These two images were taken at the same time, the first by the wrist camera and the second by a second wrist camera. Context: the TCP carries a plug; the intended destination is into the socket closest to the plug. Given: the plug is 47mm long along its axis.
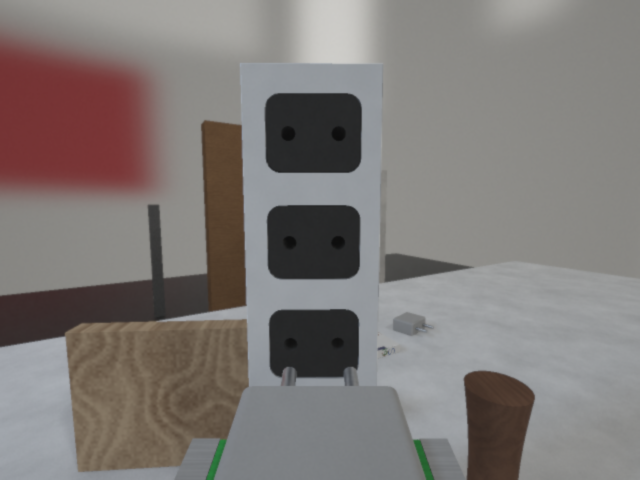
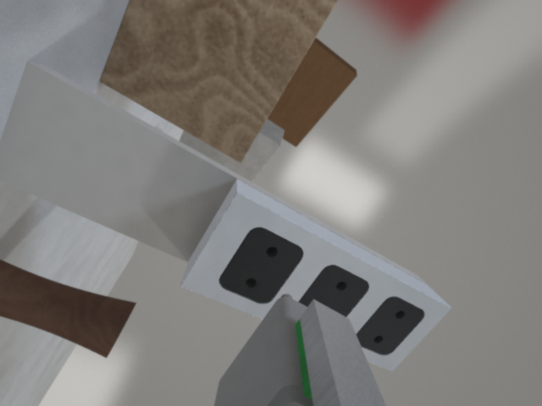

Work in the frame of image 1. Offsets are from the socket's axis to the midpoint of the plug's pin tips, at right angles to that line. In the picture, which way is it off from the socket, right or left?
right

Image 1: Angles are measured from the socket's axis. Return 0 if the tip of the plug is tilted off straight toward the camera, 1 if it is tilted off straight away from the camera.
0

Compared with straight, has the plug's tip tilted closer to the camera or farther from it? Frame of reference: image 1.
Closer to the camera.

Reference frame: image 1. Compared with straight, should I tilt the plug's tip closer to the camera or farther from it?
Farther from the camera.

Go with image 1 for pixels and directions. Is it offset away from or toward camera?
Toward

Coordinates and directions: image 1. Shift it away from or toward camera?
Away
